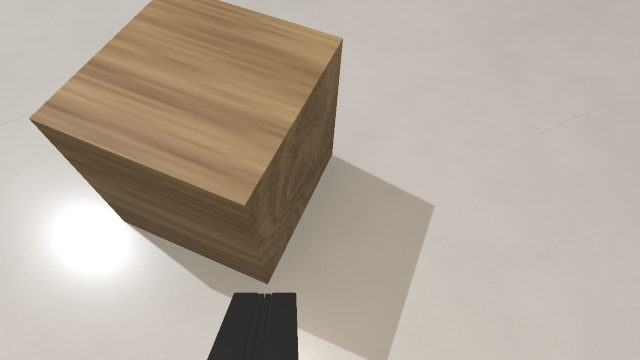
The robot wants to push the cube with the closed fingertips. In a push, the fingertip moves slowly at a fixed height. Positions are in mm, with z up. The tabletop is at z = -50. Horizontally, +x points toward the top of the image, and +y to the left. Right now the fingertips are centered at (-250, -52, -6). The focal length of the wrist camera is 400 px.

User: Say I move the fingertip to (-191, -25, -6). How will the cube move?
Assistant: It slides along with almost no turn.

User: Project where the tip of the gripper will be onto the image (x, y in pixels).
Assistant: (193, 128)

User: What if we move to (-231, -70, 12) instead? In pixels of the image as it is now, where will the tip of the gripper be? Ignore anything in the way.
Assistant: (346, 222)

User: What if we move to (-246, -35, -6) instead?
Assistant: (197, 308)
